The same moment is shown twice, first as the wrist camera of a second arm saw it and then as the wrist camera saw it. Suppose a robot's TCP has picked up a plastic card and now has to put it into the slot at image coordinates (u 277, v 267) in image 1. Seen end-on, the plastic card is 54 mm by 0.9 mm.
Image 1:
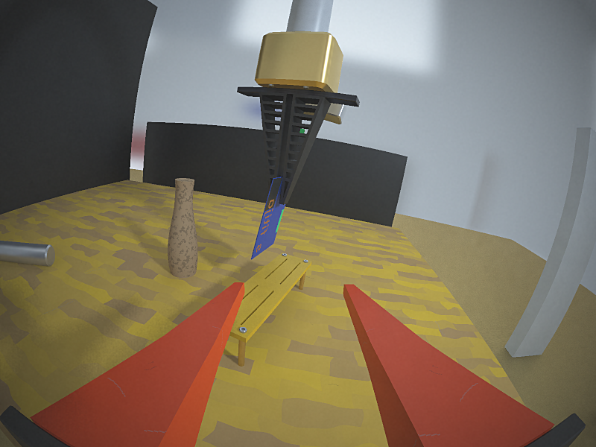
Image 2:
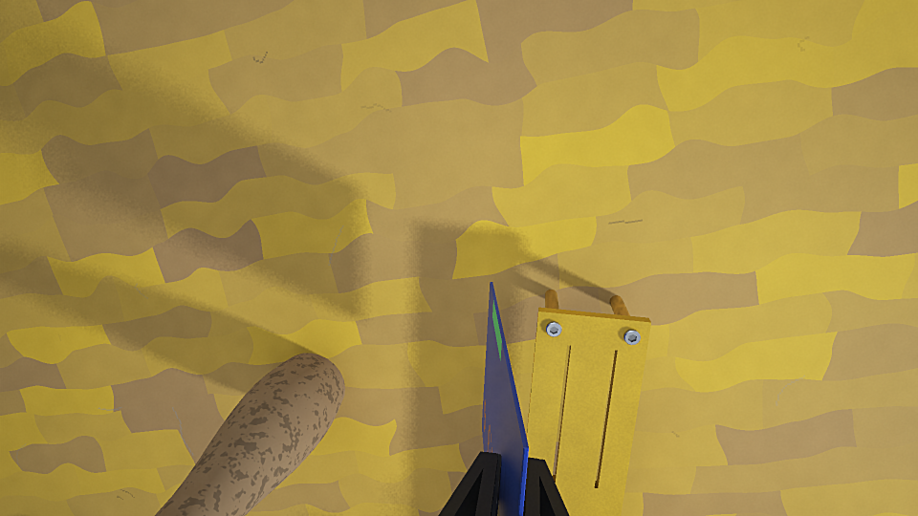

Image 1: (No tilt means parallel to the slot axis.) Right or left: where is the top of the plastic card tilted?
right

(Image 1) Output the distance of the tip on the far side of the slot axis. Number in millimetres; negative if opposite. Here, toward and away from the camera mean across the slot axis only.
30.0

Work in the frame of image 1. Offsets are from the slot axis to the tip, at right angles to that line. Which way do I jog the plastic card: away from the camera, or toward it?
toward

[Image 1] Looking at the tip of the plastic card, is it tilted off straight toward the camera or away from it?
Away

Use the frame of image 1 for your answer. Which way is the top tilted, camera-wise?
Toward the camera.

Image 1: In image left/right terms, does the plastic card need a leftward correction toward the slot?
No
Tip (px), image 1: [263, 251]
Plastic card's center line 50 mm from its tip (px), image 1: [275, 209]
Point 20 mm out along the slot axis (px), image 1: [279, 249]
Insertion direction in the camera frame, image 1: [-0.16, 0.95, 0.29]
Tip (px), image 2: [486, 356]
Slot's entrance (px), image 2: [561, 416]
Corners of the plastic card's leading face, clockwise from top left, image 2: [489, 285], [492, 285], [484, 422], [481, 422]
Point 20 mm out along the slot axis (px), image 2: [563, 451]
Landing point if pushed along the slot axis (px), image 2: [487, 352]
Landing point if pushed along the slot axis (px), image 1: [262, 253]

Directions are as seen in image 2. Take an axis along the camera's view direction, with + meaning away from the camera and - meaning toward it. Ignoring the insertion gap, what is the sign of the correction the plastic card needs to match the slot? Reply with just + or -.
+

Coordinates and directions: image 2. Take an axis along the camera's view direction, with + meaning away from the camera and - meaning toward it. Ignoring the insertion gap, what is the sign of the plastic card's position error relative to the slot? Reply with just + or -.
-
